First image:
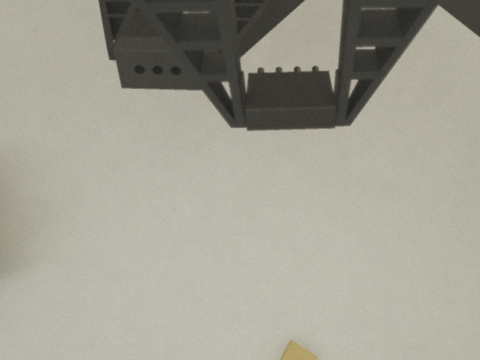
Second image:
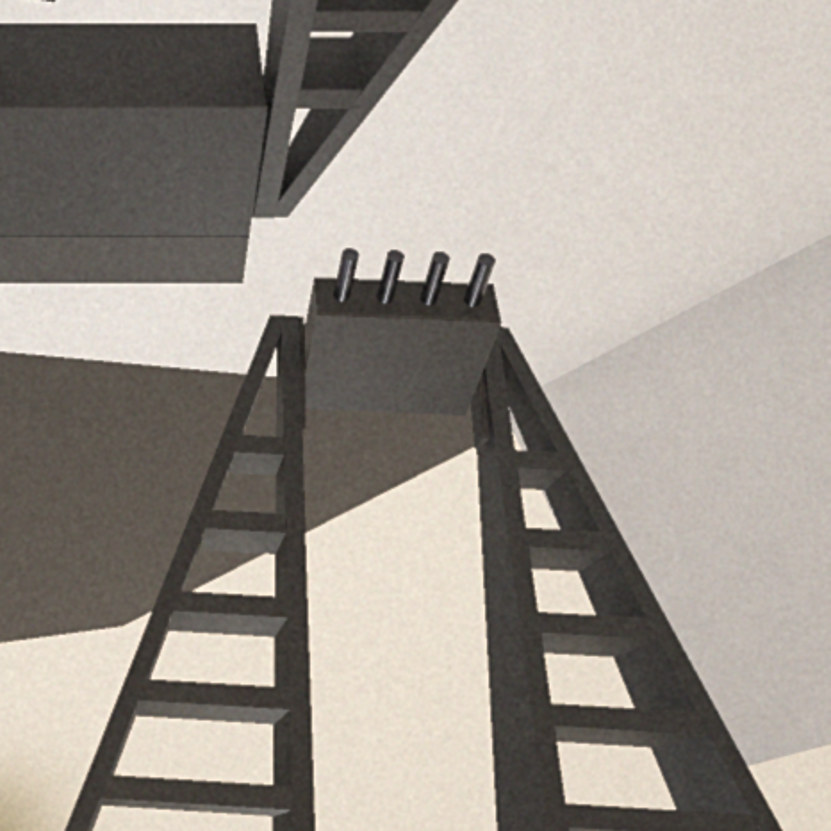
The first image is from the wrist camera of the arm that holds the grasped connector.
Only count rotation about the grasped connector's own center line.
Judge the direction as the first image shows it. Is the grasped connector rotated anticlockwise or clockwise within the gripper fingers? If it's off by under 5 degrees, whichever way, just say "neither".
neither
